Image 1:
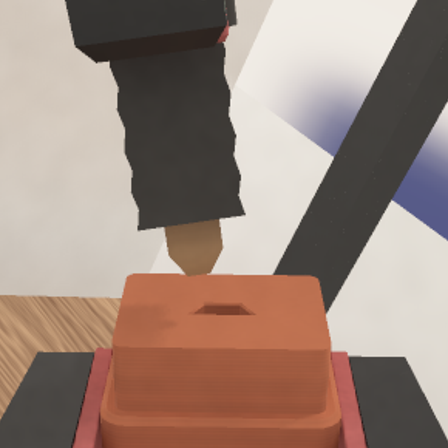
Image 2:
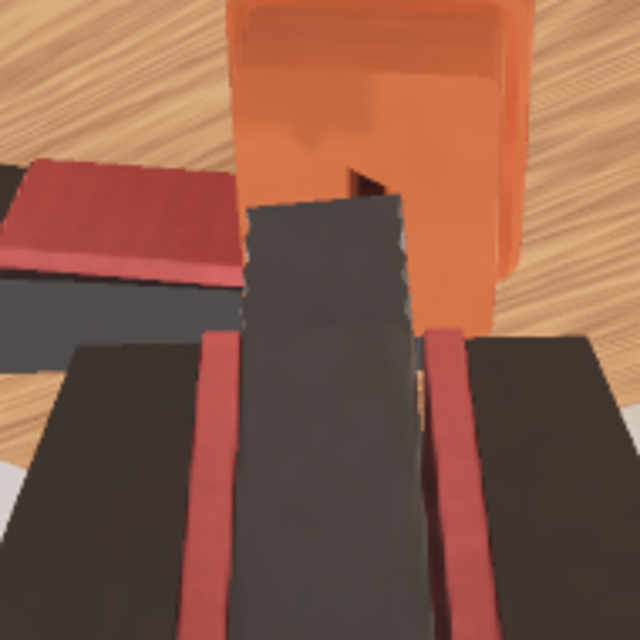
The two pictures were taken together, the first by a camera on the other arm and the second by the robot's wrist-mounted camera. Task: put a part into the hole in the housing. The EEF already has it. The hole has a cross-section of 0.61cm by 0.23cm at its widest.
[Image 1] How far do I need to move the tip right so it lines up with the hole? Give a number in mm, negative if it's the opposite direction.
+2.2
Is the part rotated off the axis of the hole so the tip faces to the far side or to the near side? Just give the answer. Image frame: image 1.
near side
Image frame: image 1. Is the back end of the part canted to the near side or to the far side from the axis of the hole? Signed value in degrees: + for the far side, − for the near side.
+7
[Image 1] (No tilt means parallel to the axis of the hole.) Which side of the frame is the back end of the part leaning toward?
Left
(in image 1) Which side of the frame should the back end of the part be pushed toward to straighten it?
Right
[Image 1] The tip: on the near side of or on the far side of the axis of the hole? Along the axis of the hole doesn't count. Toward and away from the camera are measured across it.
near side
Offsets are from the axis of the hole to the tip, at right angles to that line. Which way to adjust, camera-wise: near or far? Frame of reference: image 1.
Far.
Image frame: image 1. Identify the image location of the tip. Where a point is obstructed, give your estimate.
[199, 273]
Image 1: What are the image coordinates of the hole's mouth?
[222, 308]
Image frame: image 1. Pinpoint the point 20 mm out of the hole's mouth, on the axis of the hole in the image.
[225, 103]
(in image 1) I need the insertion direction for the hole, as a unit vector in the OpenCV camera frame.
[-0.01, 0.86, 0.51]
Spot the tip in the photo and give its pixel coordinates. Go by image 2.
[330, 223]
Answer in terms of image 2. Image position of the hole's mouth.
[367, 209]
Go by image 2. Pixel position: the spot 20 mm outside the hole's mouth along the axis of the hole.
[331, 428]
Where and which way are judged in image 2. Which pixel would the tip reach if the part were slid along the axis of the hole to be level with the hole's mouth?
[338, 179]
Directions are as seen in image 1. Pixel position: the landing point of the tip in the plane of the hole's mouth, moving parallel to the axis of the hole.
[199, 316]
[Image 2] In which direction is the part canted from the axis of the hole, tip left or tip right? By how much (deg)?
6° left
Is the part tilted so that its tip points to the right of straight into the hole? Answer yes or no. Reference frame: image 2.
no
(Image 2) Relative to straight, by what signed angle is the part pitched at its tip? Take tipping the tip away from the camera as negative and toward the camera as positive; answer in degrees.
-9°
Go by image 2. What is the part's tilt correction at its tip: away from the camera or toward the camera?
The tip needs 9° toward the camera.
